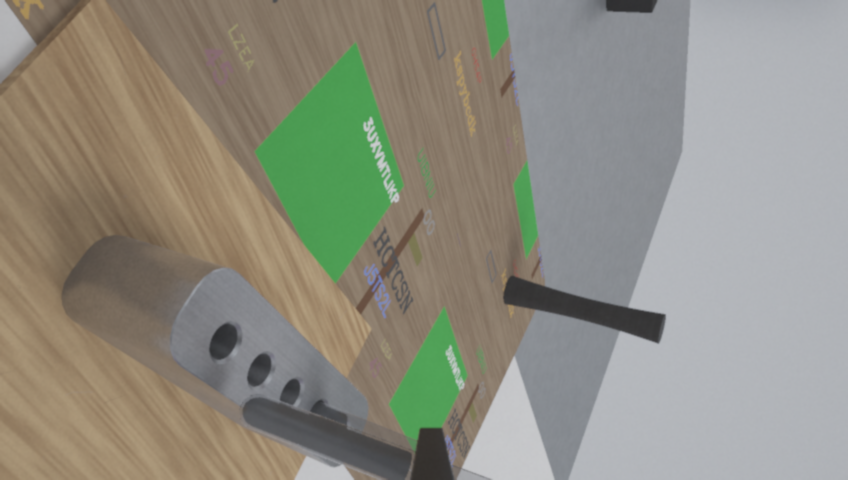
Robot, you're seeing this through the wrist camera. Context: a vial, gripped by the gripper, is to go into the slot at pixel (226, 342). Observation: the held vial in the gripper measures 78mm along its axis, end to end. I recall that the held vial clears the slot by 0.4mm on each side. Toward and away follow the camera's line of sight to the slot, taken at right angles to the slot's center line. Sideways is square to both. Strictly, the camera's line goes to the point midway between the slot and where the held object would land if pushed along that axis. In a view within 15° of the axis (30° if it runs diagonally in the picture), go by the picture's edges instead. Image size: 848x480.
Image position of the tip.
(242, 406)
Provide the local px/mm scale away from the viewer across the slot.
2.7
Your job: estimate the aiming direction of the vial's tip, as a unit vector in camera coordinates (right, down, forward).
[-0.91, -0.23, 0.33]
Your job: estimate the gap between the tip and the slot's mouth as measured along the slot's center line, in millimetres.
7.8 mm
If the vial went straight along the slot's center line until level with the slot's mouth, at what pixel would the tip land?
(219, 396)
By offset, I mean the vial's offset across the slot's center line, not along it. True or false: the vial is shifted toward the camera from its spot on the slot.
False
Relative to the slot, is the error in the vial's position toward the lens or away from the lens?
Away from the lens
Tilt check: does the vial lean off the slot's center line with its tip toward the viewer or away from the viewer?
Toward
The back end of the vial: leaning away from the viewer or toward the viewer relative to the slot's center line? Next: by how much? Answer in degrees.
Away, 8°
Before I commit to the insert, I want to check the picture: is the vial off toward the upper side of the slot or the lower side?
It's off toward the lower side in the picture.
